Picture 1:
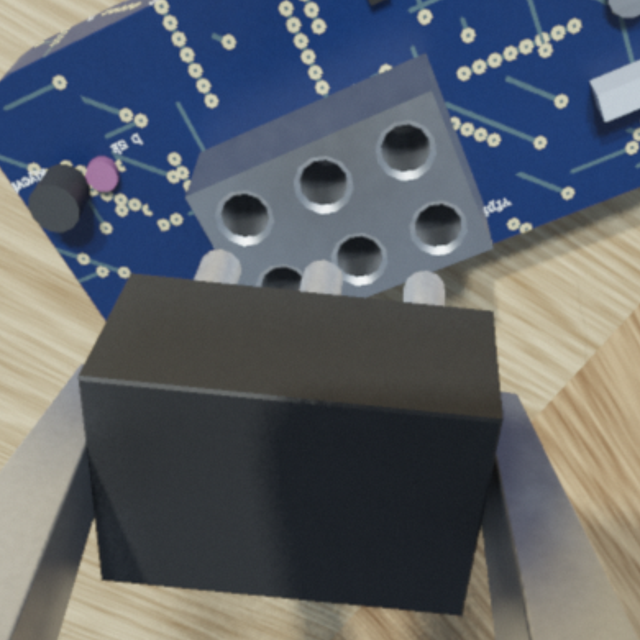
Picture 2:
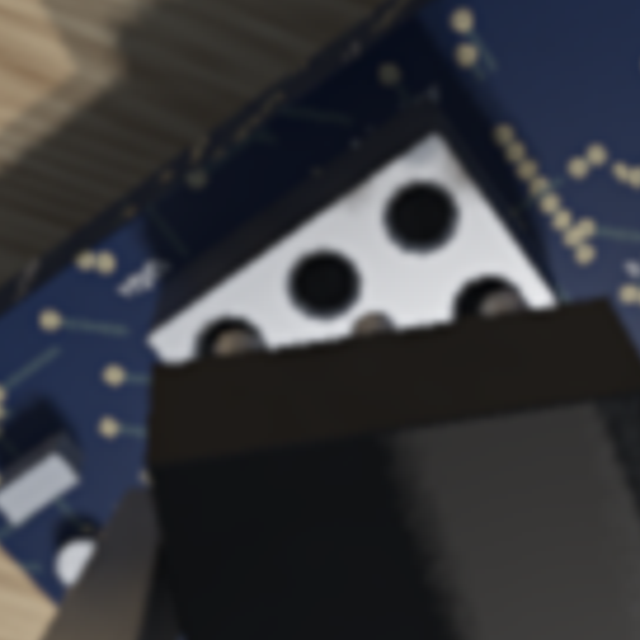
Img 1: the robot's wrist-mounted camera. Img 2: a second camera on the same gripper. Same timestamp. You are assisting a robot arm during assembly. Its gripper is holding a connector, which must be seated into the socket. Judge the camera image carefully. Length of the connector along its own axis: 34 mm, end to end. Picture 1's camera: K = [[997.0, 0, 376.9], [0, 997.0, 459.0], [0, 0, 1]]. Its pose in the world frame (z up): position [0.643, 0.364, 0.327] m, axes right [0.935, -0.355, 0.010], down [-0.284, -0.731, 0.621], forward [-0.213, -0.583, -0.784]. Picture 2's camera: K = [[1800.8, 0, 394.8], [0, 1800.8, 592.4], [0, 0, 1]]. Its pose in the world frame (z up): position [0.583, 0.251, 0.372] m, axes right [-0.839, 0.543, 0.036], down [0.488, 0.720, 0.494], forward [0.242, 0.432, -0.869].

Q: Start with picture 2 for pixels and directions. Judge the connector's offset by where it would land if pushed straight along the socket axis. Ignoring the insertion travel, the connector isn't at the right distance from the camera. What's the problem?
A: It's too close to the camera.

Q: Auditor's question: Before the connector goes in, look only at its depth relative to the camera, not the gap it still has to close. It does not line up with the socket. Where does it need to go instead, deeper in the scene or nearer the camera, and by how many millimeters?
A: Deeper in the scene, 2.5 mm

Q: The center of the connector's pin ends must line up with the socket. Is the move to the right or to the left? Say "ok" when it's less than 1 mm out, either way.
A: Left

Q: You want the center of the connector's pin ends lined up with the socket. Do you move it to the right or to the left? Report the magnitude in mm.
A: 1.9 mm left

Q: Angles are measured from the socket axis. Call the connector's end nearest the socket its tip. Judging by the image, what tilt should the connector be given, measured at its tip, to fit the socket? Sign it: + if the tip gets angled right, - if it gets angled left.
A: 3°

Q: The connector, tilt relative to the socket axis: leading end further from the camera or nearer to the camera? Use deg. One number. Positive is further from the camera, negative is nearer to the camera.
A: 0

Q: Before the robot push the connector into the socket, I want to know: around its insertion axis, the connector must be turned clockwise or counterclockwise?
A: Counterclockwise
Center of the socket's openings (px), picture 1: [341, 223]
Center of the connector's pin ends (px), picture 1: [320, 323]
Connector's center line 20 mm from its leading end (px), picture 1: [302, 418]
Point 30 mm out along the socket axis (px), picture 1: [337, 337]
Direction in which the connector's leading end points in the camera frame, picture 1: [0.05, -0.61, 0.79]
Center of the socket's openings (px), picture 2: [358, 330]
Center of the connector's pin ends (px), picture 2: [382, 397]
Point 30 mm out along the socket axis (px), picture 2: [365, 455]
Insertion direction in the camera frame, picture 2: [-0.04, -0.49, 0.87]
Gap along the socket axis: 23.2 mm
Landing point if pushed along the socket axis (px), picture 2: [375, 306]
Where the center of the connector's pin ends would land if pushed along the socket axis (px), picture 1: [326, 237]
